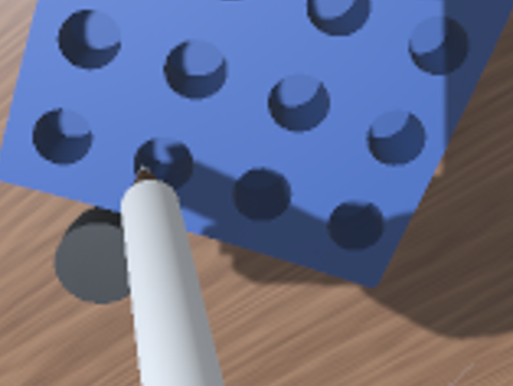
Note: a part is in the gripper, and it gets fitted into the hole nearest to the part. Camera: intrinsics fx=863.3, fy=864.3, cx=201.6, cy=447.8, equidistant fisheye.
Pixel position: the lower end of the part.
[143, 168]
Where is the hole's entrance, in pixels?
[163, 165]
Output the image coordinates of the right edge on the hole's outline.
[193, 169]
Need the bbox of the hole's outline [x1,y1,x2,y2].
[133, 137, 193, 192]
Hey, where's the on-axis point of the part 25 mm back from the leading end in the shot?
[149, 202]
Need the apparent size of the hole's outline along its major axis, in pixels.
60
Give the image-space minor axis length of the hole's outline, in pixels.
55
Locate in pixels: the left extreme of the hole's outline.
[133, 161]
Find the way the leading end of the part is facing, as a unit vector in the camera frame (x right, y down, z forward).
[-0.13, -0.65, 0.75]
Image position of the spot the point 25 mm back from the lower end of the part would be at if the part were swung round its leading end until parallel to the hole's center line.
[137, 202]
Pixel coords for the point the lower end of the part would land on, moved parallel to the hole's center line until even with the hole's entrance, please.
[143, 163]
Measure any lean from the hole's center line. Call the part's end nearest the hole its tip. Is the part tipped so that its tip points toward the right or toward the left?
Its tip points toward the left.
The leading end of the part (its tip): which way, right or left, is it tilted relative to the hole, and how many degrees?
Left, 7°
